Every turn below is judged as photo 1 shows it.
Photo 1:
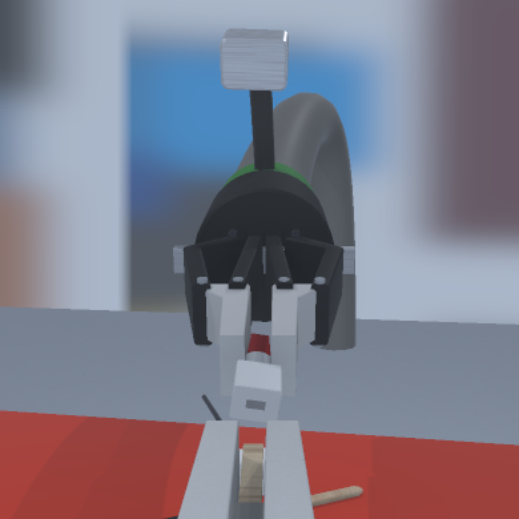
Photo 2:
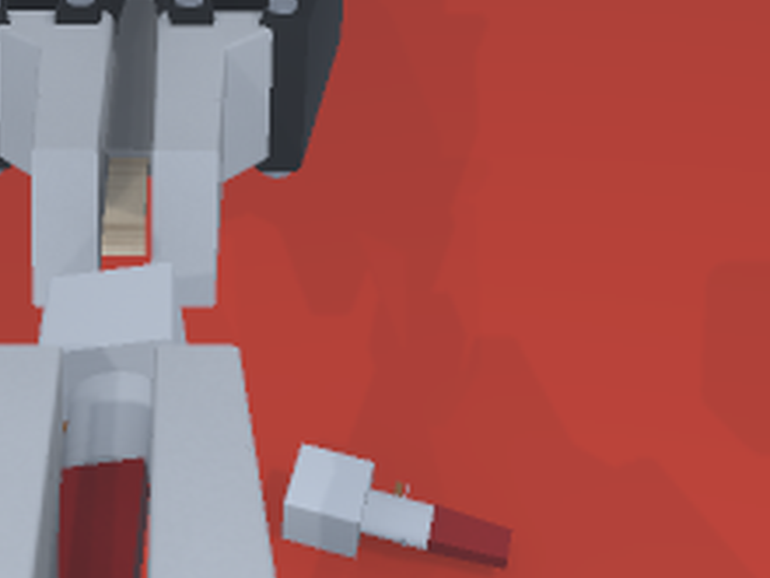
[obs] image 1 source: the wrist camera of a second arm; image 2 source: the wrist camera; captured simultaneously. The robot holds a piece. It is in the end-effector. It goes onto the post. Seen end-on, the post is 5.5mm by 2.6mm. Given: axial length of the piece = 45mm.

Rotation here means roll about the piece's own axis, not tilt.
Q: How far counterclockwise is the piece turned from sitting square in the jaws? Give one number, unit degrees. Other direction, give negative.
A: -9
